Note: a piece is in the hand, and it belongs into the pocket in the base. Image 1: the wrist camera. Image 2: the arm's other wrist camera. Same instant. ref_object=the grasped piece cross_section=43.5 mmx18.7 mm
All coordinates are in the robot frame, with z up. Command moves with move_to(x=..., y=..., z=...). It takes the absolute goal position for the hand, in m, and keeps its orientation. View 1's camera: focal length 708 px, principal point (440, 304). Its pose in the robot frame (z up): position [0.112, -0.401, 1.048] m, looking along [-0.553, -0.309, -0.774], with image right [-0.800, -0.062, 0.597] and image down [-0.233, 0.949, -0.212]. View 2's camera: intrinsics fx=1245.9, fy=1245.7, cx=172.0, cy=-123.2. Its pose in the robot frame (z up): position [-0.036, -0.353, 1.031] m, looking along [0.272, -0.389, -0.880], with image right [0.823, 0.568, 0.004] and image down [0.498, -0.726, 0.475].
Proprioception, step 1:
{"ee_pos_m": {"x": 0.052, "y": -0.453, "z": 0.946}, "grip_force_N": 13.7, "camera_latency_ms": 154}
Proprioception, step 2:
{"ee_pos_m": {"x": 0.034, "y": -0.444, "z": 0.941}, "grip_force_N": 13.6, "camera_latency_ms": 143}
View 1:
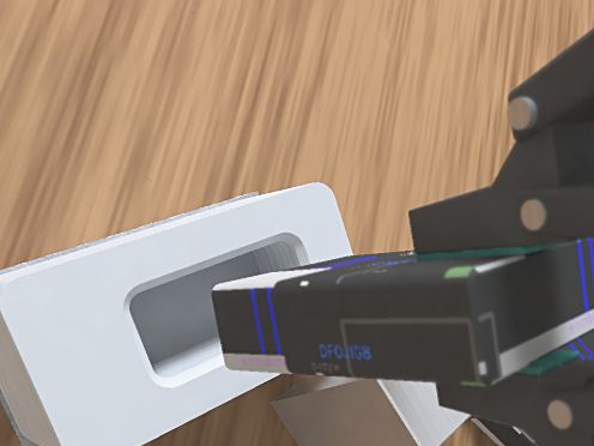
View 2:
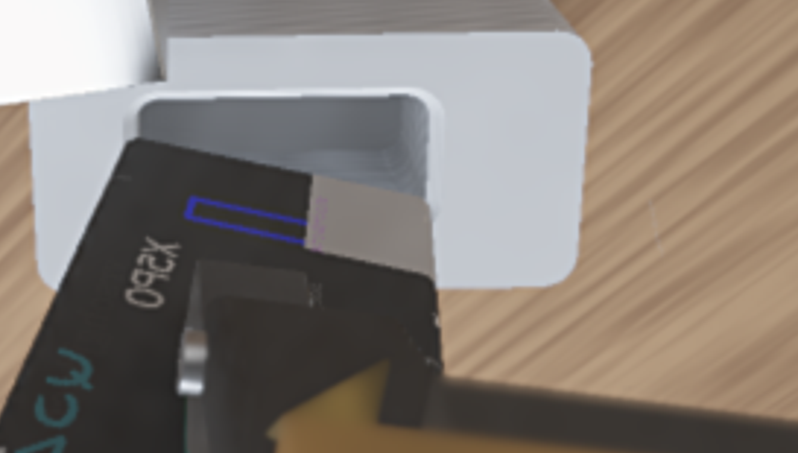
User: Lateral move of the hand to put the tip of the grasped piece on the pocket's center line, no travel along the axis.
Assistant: move_to(x=0.039, y=-0.443, z=0.942)
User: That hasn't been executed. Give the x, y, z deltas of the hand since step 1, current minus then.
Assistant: {"x": -0.018, "y": 0.009, "z": -0.005}
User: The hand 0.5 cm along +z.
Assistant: move_to(x=0.034, y=-0.444, z=0.946)
